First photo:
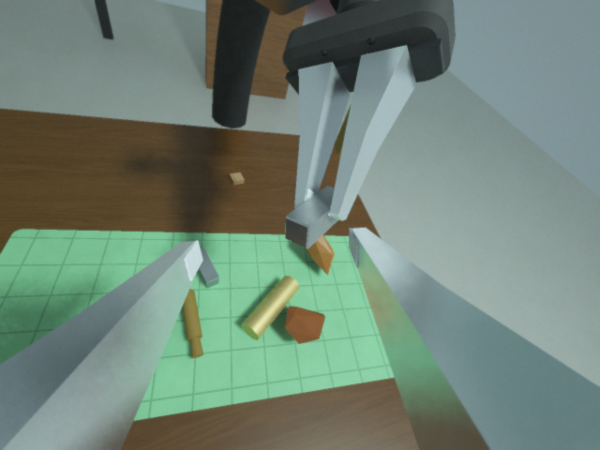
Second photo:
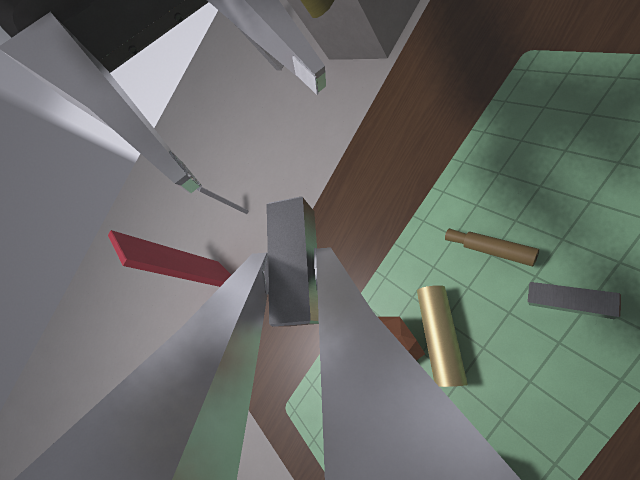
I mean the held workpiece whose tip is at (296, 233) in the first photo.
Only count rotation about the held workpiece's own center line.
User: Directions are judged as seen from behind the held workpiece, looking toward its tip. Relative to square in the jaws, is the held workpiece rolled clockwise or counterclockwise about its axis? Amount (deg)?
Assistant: counterclockwise, 14.6 degrees

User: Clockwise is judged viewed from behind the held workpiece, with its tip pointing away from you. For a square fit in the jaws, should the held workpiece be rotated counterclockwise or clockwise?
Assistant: clockwise
